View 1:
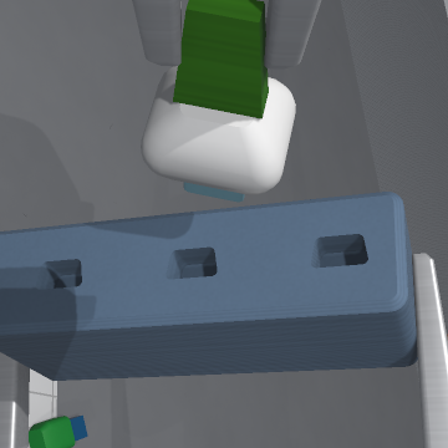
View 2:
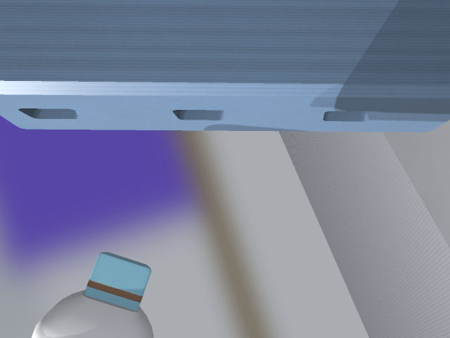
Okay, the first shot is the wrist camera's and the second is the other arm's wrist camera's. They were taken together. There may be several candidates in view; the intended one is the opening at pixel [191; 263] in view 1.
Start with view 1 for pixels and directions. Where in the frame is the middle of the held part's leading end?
(216, 183)

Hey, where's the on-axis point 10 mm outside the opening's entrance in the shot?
(173, 239)

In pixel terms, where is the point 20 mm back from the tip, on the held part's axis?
(220, 99)

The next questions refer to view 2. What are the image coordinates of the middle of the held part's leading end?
(126, 259)

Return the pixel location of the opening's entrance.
(200, 115)

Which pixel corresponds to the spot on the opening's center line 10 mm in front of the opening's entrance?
(200, 169)

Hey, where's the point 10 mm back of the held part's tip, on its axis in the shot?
(105, 317)

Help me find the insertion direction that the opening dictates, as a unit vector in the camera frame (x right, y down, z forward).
[0.00, -0.98, 0.20]

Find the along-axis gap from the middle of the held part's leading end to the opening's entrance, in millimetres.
25.4

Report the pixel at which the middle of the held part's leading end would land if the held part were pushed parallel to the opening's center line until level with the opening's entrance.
(133, 116)

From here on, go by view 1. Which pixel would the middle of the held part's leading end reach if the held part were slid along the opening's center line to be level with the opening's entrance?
(257, 252)

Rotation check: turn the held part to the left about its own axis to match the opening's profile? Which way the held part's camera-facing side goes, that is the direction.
no

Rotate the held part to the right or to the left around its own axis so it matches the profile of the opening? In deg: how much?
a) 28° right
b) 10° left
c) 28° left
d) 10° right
d

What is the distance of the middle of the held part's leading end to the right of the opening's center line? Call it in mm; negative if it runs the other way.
12.4

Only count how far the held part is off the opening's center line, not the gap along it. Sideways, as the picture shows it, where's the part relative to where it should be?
Too far right

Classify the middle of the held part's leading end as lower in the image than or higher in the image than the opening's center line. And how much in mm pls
0.4 mm higher

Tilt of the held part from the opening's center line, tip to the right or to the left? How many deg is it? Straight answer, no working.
18° left

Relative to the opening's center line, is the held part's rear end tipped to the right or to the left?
right

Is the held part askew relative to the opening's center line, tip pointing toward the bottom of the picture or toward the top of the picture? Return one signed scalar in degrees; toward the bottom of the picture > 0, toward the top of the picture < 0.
1
